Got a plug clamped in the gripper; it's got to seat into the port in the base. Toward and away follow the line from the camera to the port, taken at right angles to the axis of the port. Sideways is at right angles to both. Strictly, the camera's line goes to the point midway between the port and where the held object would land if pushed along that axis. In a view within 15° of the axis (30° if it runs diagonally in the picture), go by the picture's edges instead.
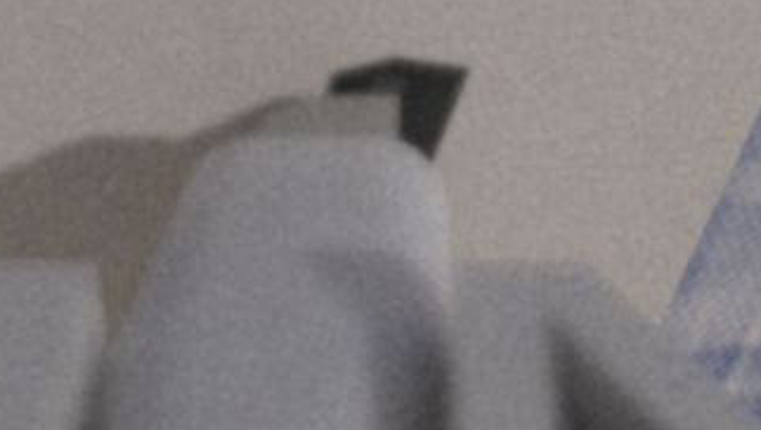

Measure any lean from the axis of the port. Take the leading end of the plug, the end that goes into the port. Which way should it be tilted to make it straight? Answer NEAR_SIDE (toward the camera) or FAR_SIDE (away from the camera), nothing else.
NEAR_SIDE
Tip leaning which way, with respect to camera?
Away from the camera.
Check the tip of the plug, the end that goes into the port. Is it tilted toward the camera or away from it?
Away from it
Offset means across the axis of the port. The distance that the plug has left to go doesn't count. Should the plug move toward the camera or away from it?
away
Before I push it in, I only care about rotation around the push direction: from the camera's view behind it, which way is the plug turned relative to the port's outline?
Counterclockwise
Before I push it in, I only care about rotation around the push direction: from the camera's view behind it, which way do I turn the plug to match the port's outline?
Clockwise
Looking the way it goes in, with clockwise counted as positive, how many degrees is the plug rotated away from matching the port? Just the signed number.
-20
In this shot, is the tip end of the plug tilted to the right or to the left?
It's tilted to the right.
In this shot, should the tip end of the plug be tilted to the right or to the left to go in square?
It should be tilted to the left.
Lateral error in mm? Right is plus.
-3 mm
